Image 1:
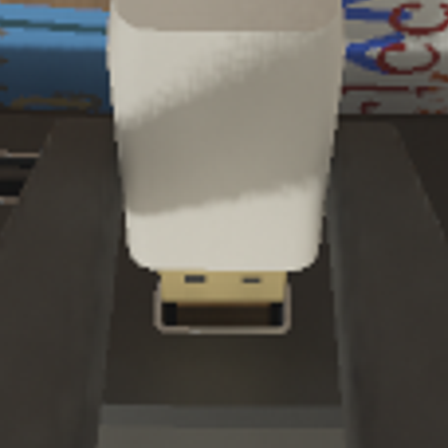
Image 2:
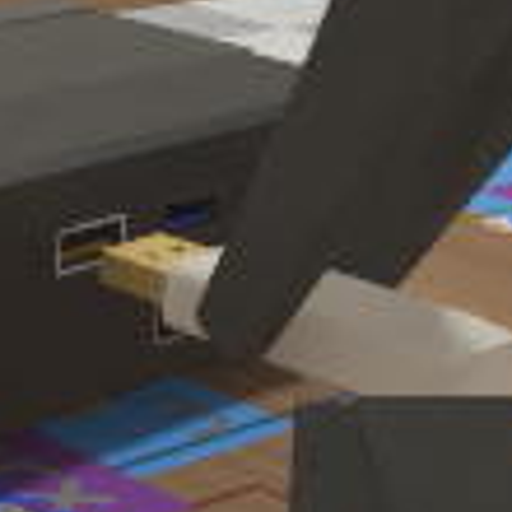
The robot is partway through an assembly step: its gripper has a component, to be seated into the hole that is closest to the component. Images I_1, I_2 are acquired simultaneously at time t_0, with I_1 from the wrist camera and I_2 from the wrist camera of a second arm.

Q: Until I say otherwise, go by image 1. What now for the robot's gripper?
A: It's lined up and straight, so slide it straight in.
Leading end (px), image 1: (223, 281)
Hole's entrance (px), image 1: (223, 305)
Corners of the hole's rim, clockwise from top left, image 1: (162, 283), (283, 284), (284, 328), (161, 326)
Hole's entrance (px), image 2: (90, 244)
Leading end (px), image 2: (129, 257)
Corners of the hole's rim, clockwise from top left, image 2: (61, 235), (122, 218), (119, 254), (58, 271)
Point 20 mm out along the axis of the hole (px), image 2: (211, 285)
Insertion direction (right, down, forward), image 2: [-0.71, -0.14, 0.69]
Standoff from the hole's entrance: 6.7 mm
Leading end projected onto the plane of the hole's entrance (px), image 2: (90, 244)
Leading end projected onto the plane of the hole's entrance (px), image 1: (223, 306)
